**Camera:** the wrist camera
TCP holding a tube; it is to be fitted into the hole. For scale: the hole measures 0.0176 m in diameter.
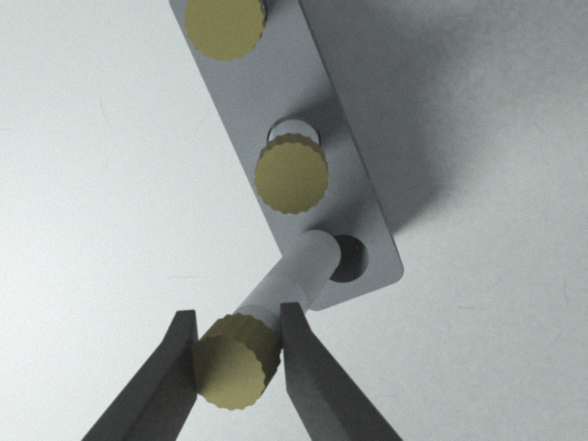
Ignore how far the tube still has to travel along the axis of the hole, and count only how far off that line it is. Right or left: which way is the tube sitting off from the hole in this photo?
left
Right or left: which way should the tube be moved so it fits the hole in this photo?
right
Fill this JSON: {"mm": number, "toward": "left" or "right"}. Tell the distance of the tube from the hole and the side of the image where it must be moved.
{"mm": 8.0, "toward": "right"}
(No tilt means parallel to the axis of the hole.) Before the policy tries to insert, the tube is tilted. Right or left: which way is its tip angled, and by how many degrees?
Right, 17 degrees
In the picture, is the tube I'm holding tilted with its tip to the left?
No
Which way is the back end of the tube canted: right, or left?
It's canted left.
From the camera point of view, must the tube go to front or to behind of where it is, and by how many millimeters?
To behind, 4.7 mm
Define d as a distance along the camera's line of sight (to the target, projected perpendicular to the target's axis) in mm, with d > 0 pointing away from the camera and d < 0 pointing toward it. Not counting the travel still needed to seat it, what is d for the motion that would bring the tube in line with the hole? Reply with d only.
4.7
